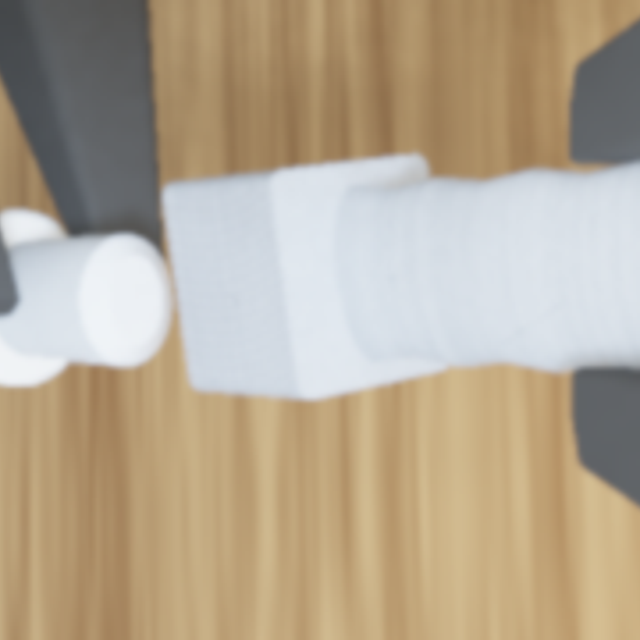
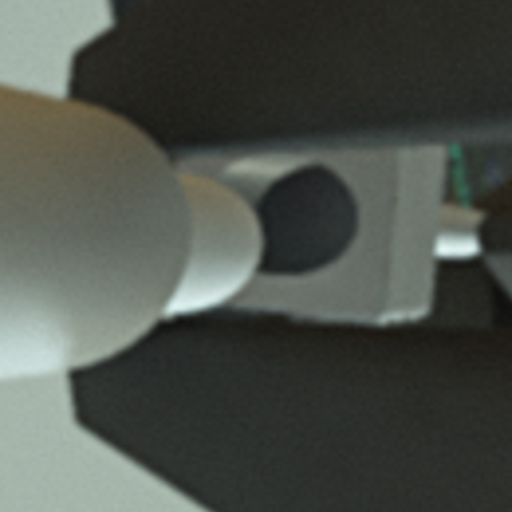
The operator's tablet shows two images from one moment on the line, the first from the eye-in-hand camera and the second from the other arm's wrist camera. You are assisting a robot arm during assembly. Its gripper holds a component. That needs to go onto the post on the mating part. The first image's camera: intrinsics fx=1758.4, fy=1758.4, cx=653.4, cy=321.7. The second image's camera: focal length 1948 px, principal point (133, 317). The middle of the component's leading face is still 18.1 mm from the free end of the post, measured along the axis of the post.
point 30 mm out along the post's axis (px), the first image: (296, 303)
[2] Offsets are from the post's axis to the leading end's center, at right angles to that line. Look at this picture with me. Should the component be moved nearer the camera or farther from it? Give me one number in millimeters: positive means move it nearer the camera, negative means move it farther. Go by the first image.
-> +2.4 mm
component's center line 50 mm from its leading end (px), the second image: (408, 226)
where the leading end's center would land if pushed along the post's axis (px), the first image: (159, 276)
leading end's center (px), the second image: (279, 215)
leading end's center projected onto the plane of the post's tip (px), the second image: (213, 207)
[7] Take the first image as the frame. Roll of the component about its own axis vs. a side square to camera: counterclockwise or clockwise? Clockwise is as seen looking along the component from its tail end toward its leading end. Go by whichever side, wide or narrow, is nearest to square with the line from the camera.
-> counterclockwise
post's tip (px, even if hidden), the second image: (182, 243)
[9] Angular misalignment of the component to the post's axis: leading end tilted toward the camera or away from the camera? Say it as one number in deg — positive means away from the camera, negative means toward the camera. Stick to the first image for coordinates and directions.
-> 0
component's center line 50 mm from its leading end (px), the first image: (617, 269)
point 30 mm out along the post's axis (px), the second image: (290, 249)
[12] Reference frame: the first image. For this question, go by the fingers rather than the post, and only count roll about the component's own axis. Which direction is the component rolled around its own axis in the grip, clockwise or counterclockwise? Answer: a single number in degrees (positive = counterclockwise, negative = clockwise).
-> 8
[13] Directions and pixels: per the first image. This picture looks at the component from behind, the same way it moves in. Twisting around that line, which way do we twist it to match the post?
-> Clockwise.
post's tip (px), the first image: (136, 300)
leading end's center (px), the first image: (252, 276)
